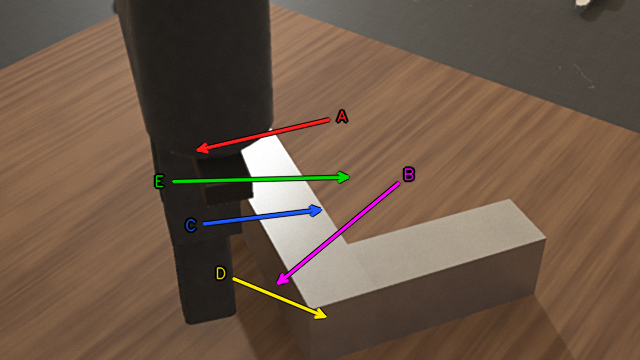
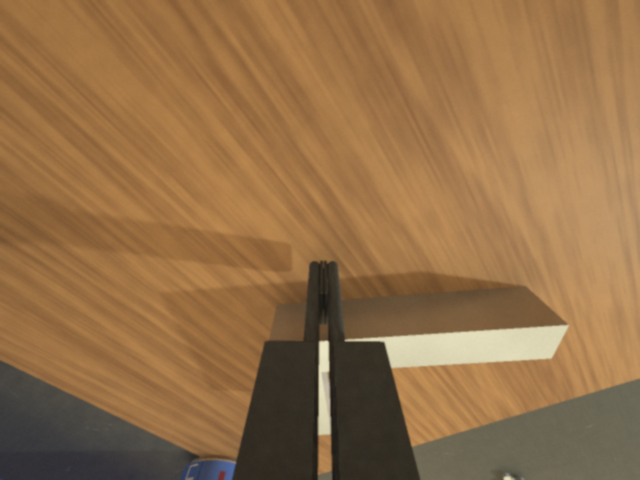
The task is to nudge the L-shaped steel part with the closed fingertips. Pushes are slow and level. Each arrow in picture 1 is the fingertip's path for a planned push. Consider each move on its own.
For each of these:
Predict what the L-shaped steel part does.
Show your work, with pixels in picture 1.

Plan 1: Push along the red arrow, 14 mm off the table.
Center of mass: (322, 224)
Path: (328, 119) to (198, 149)
Looking along the push, its line passes 60 mm right of the center of mass.
Pushing on the right turns it counterclockwise.
Answer: It slides, and turns counterclockwise by about 20° (seen from above).

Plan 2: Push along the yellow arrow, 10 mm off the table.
Center of mass: (322, 224)
Path: (233, 278) to (324, 316)
Looking along the push, its line passes 37 mm right of the center of mass.
Pushing on the right turns it counterclockwise.
Answer: It slides, and turns counterclockwise by about 10° (seen from above).
